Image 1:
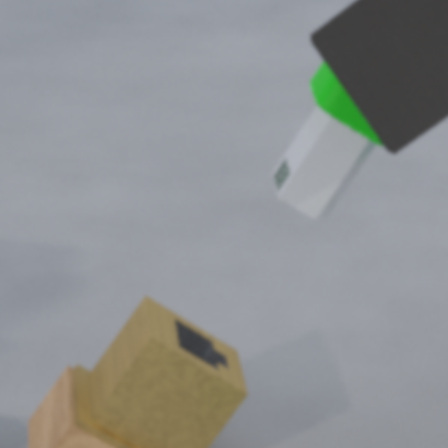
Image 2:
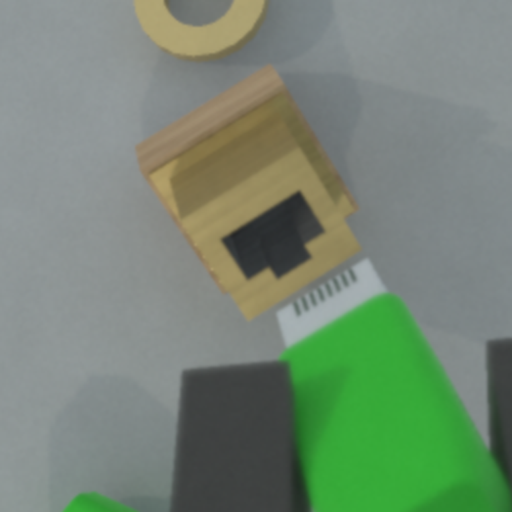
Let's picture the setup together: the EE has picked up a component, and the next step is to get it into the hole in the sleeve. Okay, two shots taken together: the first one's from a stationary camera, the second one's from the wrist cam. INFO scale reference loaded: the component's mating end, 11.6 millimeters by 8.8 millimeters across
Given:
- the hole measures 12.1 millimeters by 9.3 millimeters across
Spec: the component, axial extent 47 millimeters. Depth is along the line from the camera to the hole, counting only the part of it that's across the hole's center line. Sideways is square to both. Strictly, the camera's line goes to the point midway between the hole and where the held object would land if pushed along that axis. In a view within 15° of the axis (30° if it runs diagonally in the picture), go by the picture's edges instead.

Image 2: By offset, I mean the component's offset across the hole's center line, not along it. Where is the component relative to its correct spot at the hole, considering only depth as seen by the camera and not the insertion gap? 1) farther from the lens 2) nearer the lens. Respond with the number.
2
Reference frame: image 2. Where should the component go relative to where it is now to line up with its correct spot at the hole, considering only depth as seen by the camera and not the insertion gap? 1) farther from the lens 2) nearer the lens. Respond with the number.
1
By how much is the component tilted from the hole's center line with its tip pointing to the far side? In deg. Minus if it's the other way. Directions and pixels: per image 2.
2.6
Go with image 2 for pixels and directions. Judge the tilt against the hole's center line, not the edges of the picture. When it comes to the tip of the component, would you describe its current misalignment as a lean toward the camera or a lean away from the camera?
Away
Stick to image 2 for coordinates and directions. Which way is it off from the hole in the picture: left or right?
Right
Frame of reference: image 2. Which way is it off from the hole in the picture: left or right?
Right
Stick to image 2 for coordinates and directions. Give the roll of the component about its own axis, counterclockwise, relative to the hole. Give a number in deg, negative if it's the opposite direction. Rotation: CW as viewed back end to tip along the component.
-0.5
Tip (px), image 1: (292, 197)
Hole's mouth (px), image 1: (196, 344)
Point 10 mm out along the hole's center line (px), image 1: (233, 293)
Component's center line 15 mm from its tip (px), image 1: (346, 116)
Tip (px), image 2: (336, 307)
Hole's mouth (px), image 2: (273, 235)
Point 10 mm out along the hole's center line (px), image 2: (287, 265)
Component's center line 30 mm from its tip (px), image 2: (392, 446)
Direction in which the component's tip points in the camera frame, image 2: [-0.19, -0.22, 0.96]
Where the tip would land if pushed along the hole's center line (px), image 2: (291, 220)
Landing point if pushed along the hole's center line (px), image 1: (192, 335)
